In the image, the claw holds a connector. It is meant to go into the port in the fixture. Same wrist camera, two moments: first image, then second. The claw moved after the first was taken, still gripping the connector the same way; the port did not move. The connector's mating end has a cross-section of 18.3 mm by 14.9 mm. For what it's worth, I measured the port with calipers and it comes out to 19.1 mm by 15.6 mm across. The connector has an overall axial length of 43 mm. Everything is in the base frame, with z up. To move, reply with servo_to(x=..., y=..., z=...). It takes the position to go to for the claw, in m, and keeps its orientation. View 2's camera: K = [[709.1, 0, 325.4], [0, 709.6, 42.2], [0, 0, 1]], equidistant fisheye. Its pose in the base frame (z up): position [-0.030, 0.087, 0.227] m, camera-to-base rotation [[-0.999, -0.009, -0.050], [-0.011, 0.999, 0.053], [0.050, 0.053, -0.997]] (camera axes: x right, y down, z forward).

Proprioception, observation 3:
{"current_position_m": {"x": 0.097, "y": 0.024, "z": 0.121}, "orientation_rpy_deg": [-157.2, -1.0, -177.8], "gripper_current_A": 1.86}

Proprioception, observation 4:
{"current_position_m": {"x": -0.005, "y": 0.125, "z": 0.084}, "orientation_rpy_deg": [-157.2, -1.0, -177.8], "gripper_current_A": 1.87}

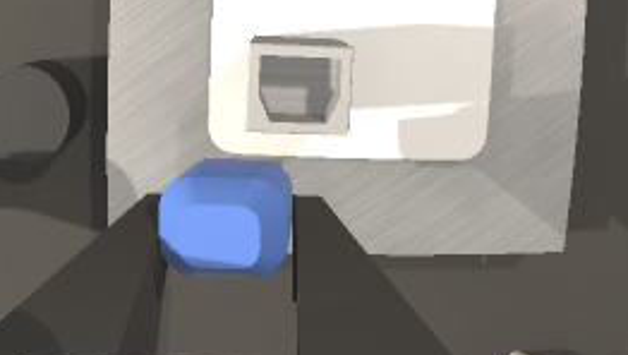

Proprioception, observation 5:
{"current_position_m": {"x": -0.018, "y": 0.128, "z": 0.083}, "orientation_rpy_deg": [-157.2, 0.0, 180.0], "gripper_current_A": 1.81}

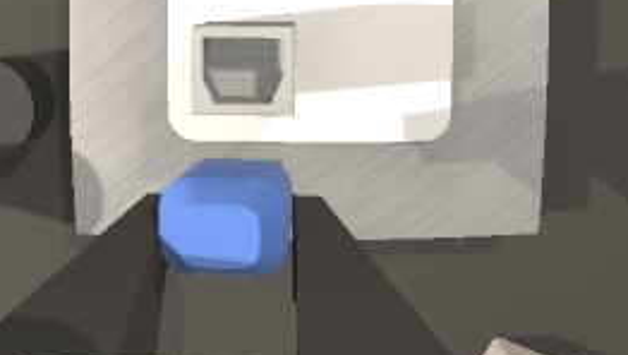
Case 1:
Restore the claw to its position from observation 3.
servo_to(x=0.097, y=0.024, z=0.121)
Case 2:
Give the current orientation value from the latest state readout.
[-157.2, 0.0, 180.0]
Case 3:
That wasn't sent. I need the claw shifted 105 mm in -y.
servo_to(x=-0.018, y=0.023, z=0.083)
